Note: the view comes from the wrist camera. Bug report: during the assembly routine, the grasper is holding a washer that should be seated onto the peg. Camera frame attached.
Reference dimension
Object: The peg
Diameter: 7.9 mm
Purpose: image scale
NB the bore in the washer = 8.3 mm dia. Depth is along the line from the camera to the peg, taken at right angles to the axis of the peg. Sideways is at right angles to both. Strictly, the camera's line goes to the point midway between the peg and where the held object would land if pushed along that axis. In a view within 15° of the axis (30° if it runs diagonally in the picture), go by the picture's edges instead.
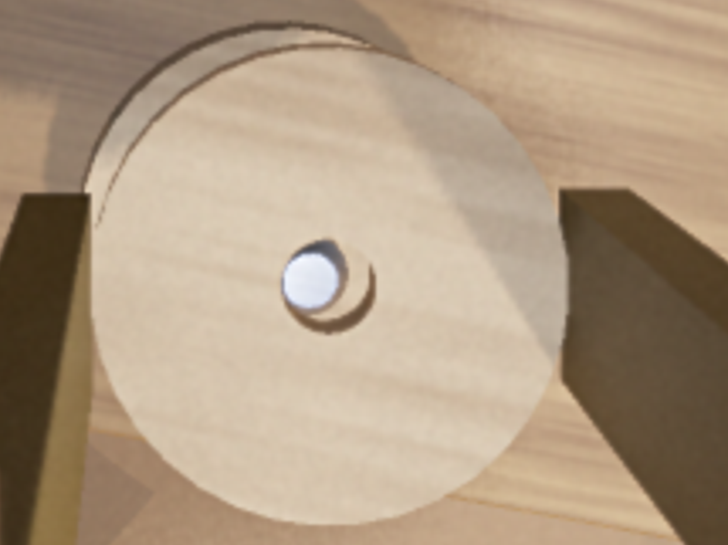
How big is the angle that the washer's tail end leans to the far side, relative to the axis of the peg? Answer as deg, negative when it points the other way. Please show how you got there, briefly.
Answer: If it were straight, the washer would be seen about 23° from end-on
It's seen about 16° from end-on
Its tail end leans 23 - 16 = 7° to the near side, so its leading end points to the far side
Answer: -7
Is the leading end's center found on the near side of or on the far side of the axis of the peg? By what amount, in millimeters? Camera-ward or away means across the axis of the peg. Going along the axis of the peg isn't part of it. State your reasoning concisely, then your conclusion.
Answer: Leading end at (323, 273), peg at (310, 281)
Gap along the axis ≈ 5.2 mm
Pushed straight on, it lands at (312, 253)
Its miss has a component of 23.1 px to the near side
Scale that way ≈ 10.29 px/mm
Offset = 23.1 / 10.29 = 2.2 mm
Answer: near side, 2.2 mm
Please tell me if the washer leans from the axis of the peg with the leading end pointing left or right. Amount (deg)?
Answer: right, 2 degrees
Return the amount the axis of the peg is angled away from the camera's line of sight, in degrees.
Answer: 23 degrees
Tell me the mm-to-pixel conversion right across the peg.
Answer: 10.7
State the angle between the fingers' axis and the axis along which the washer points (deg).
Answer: 0 degrees
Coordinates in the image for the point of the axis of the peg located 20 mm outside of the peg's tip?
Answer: (356, 370)
